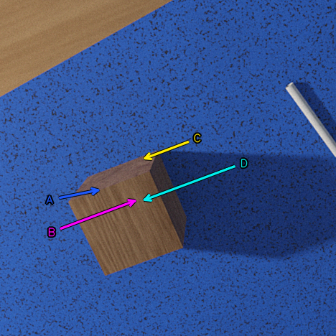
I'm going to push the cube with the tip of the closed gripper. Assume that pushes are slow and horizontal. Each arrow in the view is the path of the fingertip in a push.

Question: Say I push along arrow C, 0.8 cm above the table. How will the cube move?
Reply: It slides, and turns counterclockwise by about 35° (seen from above).
